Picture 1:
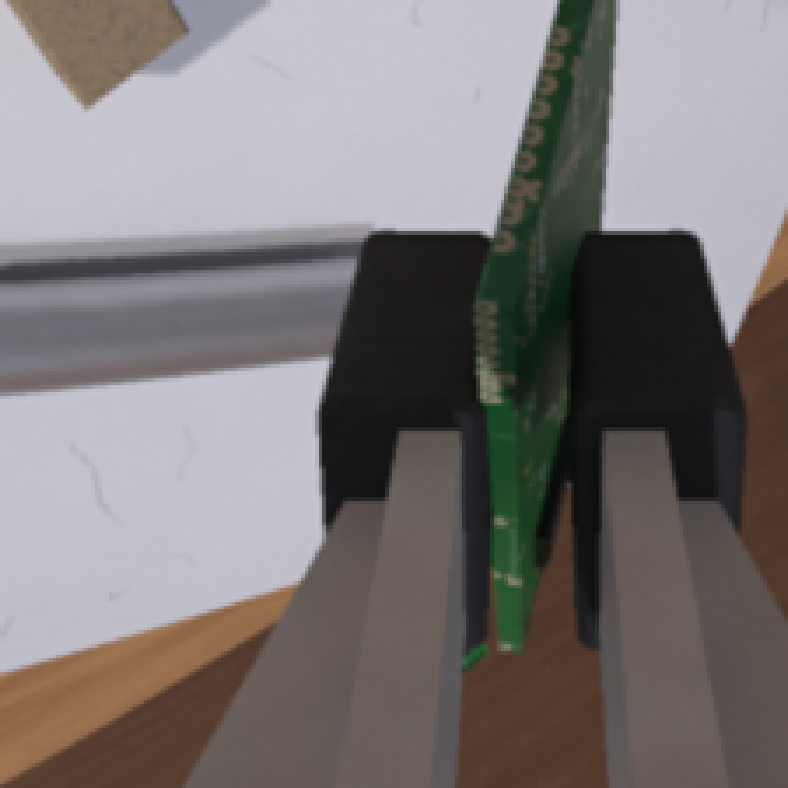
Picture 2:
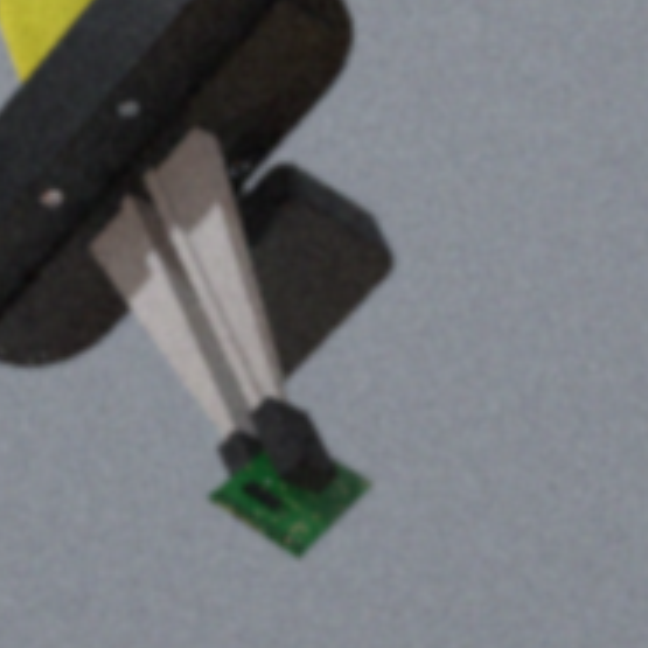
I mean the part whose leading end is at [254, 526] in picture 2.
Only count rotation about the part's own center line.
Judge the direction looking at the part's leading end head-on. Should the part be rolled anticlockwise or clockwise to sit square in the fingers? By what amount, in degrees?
13° clockwise
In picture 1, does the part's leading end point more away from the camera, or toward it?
away
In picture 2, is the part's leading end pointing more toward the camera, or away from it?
toward
